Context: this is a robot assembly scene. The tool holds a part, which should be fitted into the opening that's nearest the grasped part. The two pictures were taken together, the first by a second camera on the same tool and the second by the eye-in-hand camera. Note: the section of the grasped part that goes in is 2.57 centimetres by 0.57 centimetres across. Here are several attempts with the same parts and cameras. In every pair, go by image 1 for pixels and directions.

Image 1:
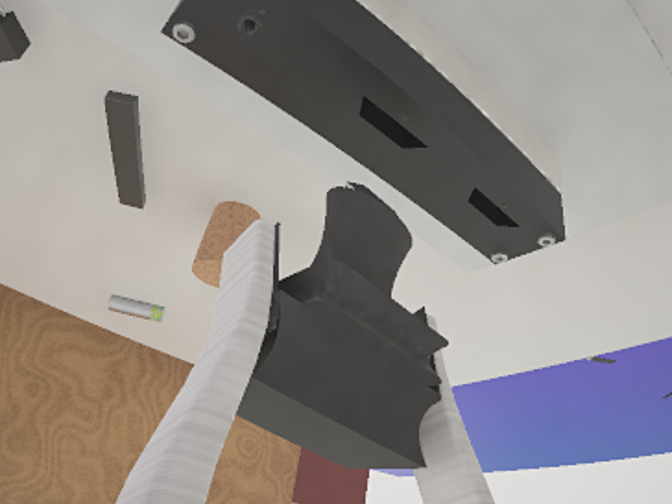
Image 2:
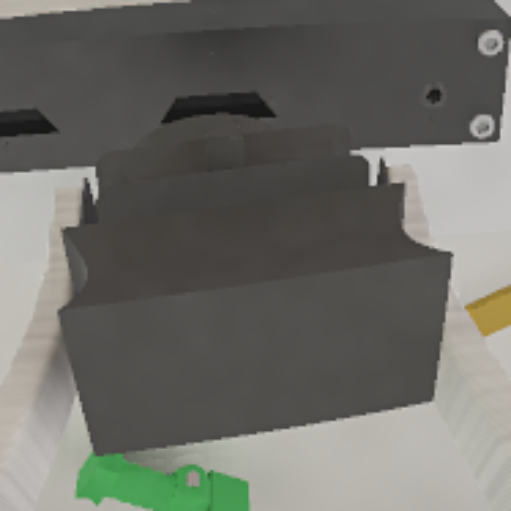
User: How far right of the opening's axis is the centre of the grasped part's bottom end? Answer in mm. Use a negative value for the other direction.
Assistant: -0.9

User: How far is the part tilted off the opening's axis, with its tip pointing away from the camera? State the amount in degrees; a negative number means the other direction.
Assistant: 4

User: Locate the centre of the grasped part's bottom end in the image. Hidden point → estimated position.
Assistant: (376, 199)

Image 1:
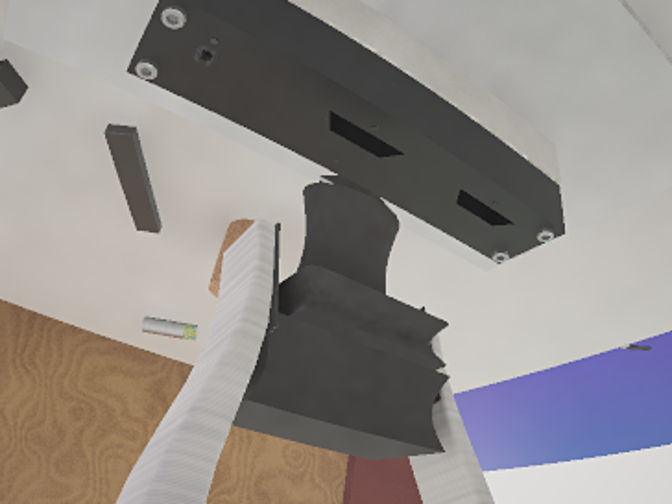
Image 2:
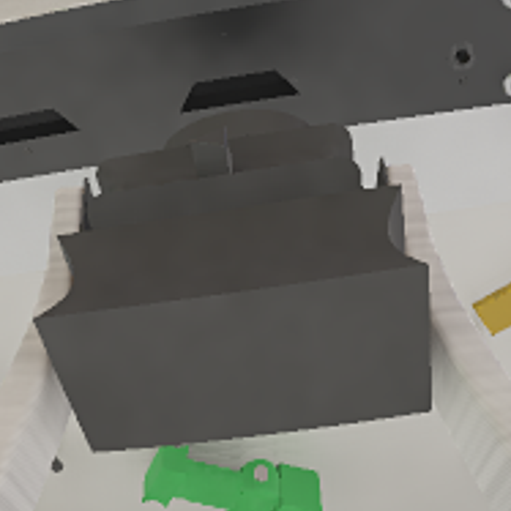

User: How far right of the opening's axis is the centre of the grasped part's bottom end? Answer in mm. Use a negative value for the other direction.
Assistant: 0.2

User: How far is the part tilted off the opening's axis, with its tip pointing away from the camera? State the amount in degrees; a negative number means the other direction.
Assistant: 0

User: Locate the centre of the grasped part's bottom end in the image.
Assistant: (356, 186)

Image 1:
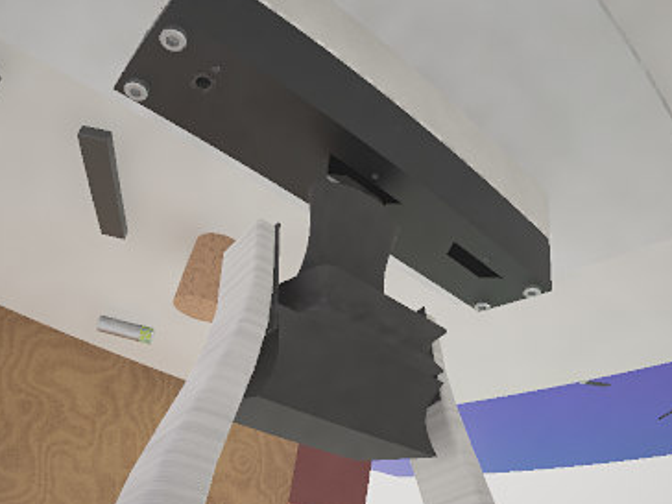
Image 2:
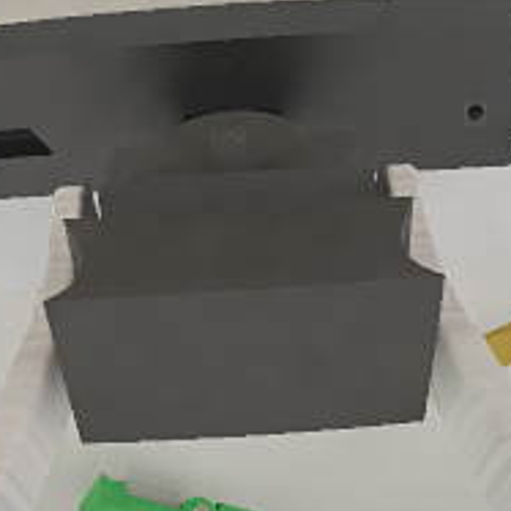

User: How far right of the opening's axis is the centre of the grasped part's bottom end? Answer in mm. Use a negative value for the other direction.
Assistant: 0.0

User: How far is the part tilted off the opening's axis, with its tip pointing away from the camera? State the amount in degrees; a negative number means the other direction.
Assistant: 0

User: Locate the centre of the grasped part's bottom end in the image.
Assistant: (359, 188)

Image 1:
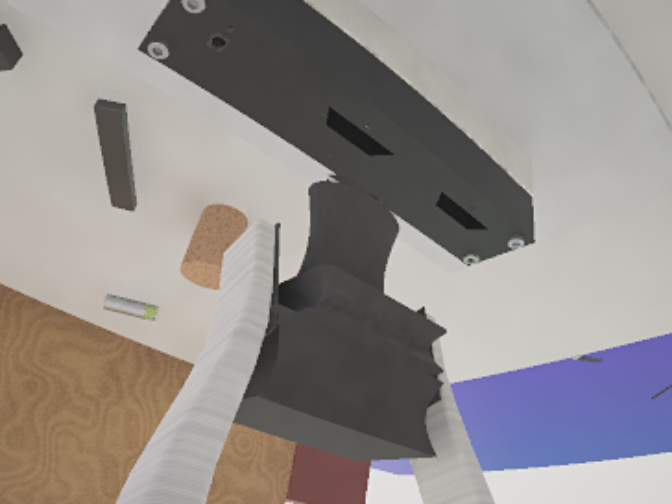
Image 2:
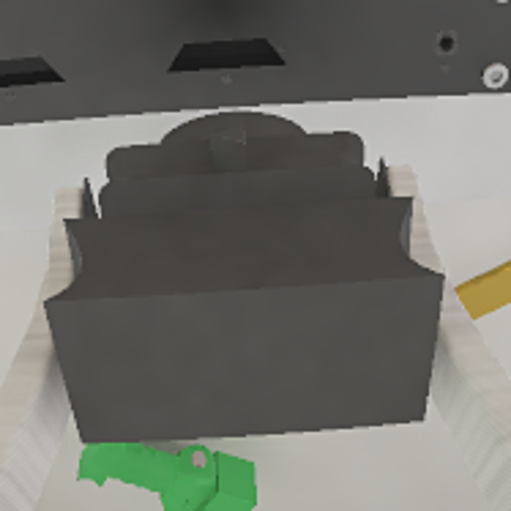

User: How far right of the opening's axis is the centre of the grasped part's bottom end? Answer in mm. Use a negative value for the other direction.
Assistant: 3.7

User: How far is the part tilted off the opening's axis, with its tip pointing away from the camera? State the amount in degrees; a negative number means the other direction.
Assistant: 0

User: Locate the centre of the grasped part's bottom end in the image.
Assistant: (359, 188)

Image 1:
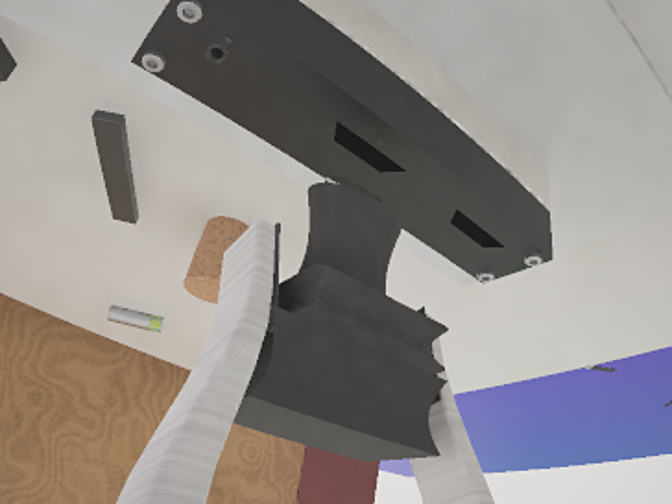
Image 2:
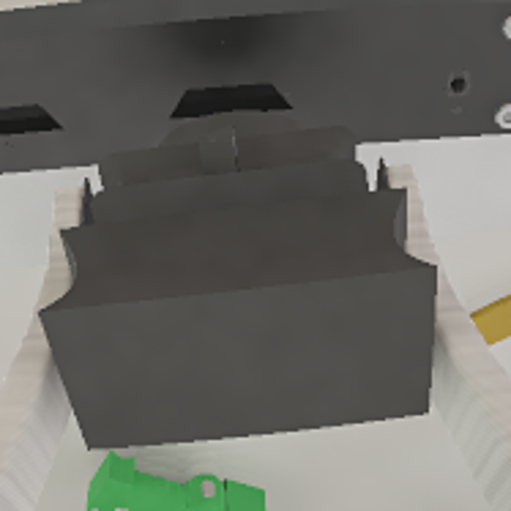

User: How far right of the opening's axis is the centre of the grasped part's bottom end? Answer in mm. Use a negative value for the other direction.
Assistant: 0.1

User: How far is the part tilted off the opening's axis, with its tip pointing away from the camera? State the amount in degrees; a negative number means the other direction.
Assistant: 0

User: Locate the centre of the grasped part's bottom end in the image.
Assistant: (359, 188)

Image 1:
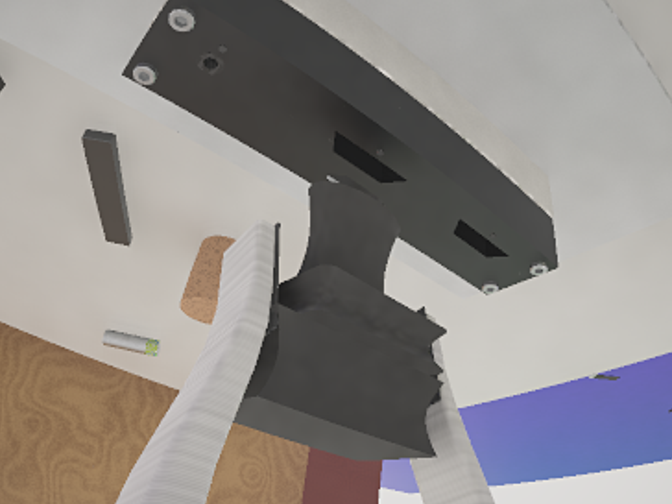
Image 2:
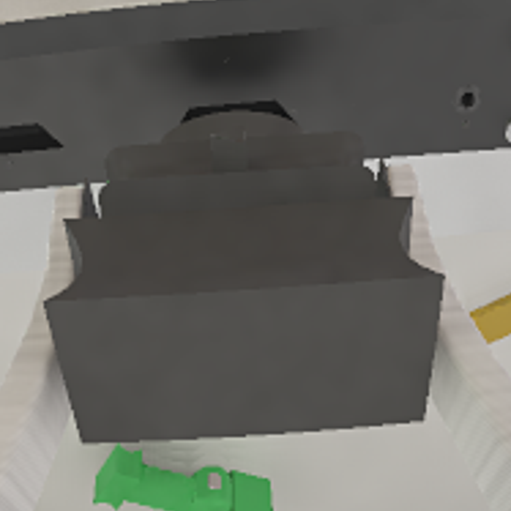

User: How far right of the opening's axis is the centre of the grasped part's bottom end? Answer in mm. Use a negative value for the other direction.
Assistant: -0.9

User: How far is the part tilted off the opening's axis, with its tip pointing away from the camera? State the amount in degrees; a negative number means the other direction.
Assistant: -2

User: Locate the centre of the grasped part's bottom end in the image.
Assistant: (359, 188)
